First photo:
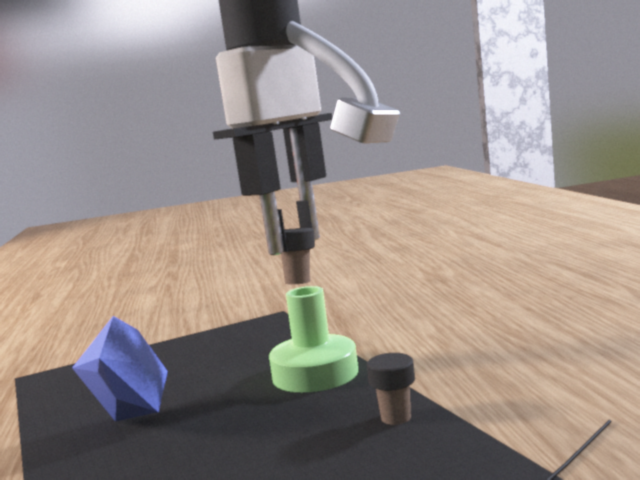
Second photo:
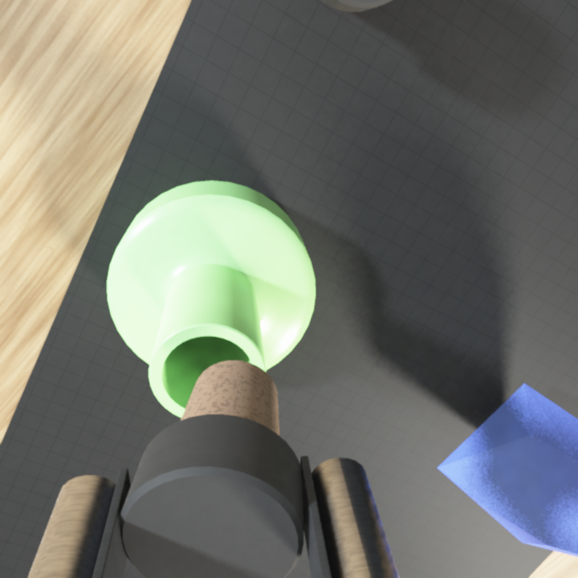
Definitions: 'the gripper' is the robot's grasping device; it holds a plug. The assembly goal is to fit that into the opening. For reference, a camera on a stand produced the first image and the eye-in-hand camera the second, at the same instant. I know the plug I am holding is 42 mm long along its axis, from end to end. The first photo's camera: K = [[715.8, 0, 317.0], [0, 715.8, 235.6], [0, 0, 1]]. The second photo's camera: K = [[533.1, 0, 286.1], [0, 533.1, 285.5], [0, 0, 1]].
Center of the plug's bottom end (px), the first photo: [297, 282]
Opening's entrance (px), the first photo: [304, 291]
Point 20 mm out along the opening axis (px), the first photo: [301, 267]
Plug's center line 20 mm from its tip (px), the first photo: [295, 257]
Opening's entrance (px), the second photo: [208, 376]
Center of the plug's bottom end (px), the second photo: [235, 395]
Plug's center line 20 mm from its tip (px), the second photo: [226, 452]
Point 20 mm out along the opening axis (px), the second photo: [204, 424]
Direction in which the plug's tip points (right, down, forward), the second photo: [0.02, -0.41, 0.91]
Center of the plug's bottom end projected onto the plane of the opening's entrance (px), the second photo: [235, 374]
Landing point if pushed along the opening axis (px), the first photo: [299, 294]

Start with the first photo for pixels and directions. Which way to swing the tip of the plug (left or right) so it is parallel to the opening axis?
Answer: Right

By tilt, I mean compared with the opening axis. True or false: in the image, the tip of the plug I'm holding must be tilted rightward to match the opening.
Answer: True

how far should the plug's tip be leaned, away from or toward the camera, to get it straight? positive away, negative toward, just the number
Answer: +6°

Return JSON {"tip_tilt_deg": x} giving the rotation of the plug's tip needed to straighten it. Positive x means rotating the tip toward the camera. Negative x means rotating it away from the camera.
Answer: {"tip_tilt_deg": -6}

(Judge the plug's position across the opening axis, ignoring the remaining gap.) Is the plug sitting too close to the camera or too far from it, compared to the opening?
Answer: Too close
